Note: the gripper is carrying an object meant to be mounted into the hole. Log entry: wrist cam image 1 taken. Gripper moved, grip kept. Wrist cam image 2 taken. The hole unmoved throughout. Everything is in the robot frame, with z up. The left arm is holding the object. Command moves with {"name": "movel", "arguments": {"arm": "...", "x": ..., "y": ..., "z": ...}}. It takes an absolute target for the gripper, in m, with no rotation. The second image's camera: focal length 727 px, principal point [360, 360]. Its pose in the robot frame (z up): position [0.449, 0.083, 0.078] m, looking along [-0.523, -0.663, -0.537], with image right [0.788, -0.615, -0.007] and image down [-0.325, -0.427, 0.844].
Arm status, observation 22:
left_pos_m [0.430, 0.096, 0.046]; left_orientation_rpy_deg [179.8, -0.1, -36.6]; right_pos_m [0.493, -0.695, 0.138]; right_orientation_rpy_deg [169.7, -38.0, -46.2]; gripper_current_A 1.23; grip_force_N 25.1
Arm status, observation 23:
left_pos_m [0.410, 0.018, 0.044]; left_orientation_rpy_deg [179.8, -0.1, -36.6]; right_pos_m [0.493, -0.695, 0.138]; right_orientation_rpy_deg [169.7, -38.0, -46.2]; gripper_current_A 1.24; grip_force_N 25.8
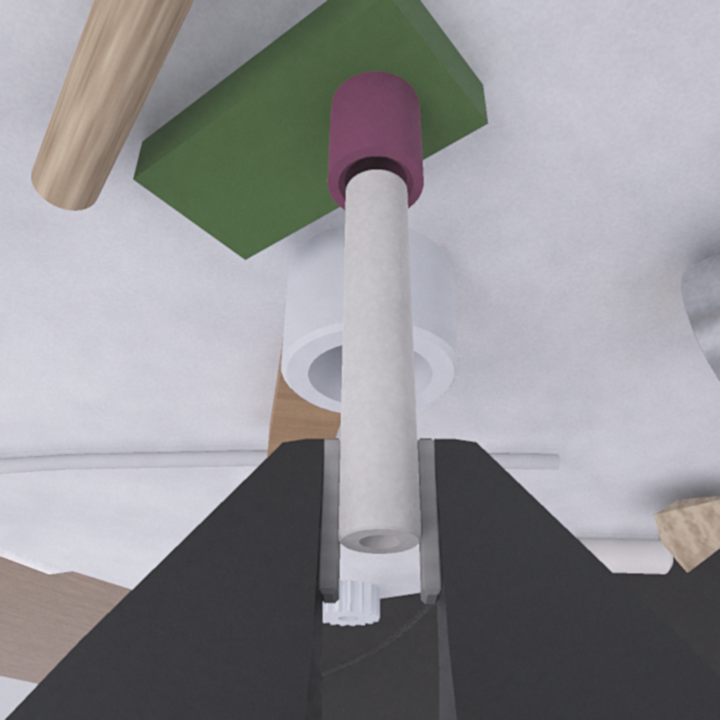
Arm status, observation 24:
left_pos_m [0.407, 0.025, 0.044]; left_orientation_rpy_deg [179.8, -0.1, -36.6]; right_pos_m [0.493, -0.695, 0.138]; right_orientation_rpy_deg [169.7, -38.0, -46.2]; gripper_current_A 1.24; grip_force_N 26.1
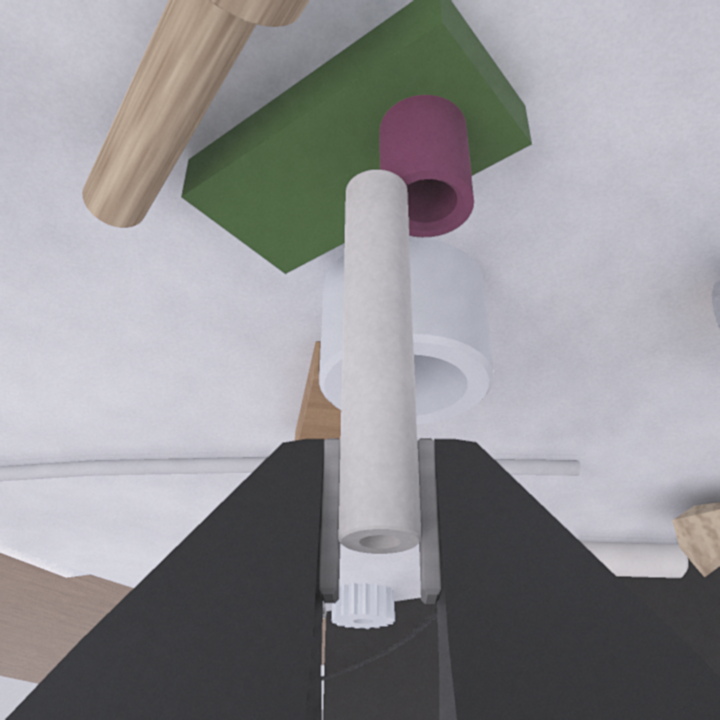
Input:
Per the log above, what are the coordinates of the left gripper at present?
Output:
[0.407, 0.025, 0.044]
